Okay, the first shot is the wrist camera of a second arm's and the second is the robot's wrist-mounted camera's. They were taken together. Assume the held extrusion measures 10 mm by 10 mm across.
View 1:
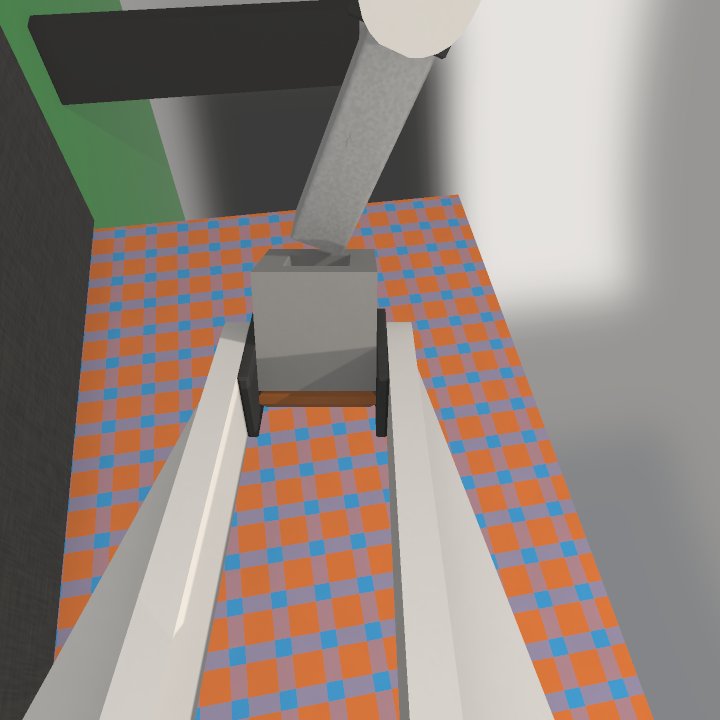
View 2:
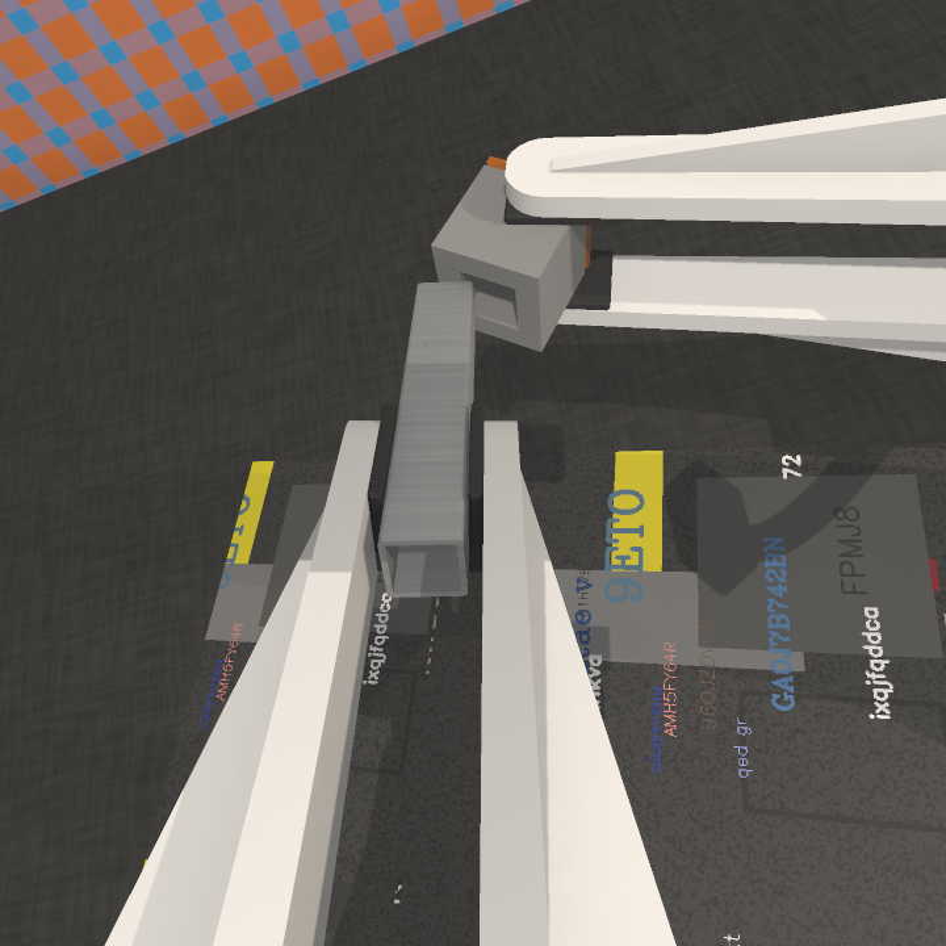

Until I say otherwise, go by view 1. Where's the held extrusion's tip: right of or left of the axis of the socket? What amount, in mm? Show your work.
Leading end at (319, 231), socket at (318, 259)
Gap along the axis ≈ 4.0 mm
Pushed straight in, it lands at (319, 252)
Its miss has a component of 1.8 px right
Scale that way ≈ 5.48 px/mm
Offset = 1.8 / 5.48 = 0.3 mm
Answer: Right, 0.3 mm

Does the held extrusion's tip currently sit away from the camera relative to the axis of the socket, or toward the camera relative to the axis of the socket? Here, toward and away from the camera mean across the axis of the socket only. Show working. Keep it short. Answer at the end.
View 1: leading end at (319, 231), socket at (318, 259)
View 2: leading end at (446, 307), socket at (488, 301)
Let g be the gap along the axis, d the offset away from view 1's camera, and s the offset to the right in view 1
s ≈ 0.3 mm
In view 1 it looks 5.2 mm out along the axis: 0.98 g + 0.19 d = 5.2
In view 2 it looks -6.0 mm across the axis (right is positive): -0.88 d - 0.47 s = -6.0
Solving: g = 4.0 mm, d = 6.7 mm
Answer: Away

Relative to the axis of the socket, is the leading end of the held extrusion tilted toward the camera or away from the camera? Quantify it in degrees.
Away, 29 degrees

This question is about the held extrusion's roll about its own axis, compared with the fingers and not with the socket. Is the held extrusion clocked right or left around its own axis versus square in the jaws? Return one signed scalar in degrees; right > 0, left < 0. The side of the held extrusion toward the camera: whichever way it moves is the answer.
3

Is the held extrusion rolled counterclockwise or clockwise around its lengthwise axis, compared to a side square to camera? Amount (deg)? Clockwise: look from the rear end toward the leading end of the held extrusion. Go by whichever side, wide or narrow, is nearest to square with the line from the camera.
Counterclockwise, 8 degrees

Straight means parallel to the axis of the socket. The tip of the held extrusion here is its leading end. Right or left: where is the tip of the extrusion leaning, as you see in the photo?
left

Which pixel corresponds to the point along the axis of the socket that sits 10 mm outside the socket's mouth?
(316, 201)

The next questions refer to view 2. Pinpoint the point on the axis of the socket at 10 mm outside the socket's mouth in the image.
(463, 342)

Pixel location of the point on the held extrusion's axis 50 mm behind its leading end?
(430, 491)

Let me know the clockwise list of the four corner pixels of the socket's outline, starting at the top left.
(459, 272), (513, 289), (516, 328), (465, 311)

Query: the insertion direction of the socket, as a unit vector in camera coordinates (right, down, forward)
[0.45, -0.81, 0.37]

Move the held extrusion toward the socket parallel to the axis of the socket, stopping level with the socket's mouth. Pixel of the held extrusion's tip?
(456, 291)

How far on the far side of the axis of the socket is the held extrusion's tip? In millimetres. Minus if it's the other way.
3.0

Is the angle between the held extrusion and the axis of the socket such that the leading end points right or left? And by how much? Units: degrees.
Left, 14 degrees

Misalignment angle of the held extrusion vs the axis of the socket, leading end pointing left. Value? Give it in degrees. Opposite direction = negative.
14

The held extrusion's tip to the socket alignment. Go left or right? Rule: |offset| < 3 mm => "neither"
Right

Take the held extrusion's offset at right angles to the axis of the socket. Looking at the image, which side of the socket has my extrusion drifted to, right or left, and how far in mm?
Left, 5.9 mm
